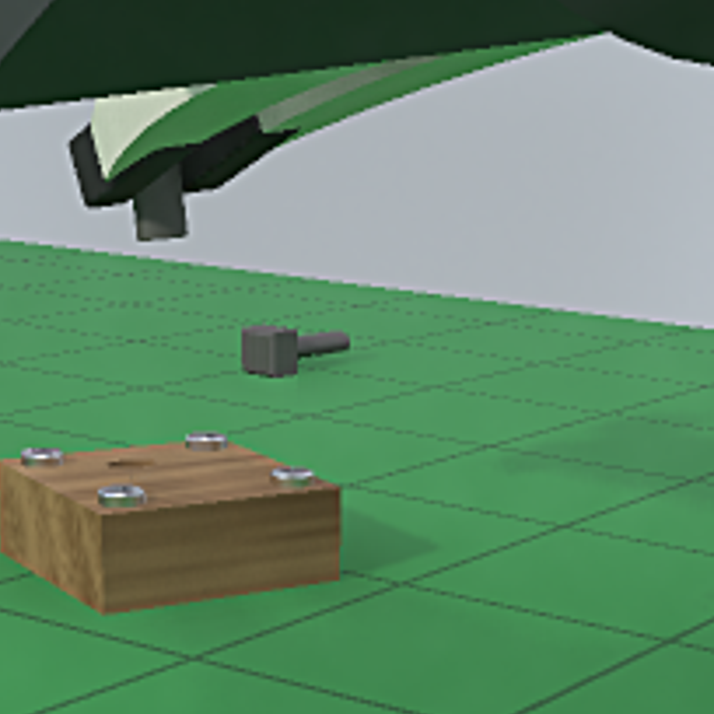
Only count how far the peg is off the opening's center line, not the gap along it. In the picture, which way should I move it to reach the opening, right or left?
left

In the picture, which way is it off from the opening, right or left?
right

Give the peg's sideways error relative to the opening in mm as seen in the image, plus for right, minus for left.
+5 mm

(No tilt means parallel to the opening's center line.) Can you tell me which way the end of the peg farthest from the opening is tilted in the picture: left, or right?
Left

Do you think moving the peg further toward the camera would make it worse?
Yes

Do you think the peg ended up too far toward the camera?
Yes
